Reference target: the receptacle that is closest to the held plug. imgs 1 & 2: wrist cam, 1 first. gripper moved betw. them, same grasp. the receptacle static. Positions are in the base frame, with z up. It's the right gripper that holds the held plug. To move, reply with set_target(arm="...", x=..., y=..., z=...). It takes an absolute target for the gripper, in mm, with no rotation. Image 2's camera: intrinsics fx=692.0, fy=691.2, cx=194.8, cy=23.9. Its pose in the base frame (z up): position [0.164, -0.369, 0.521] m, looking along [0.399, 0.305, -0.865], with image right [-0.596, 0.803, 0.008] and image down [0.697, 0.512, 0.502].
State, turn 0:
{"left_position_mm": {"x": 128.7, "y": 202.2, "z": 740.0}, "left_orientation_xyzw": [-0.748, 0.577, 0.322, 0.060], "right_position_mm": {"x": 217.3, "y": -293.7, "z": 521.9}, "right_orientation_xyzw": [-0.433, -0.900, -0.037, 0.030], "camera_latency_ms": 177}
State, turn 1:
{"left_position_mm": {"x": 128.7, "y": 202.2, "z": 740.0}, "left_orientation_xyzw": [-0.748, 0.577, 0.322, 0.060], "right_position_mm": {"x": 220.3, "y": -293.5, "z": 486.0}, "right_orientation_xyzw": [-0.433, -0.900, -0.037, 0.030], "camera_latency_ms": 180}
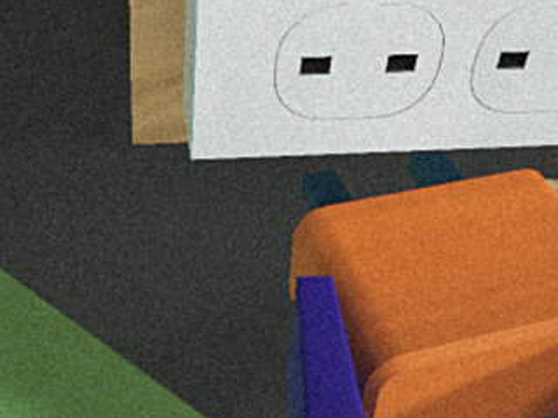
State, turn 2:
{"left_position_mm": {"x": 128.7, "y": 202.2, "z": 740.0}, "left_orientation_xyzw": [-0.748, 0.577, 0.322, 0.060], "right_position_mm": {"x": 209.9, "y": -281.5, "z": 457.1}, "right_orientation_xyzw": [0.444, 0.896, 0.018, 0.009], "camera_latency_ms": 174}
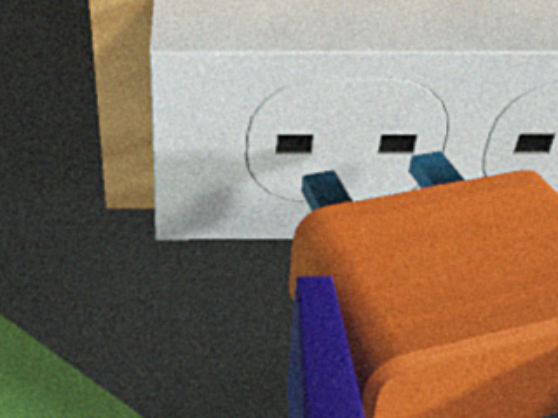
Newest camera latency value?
174 ms

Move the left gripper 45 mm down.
set_target(arm="left", x=128.7, y=202.2, z=695.0)

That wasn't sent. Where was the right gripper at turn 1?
{"x": 220.3, "y": -293.5, "z": 486.0}
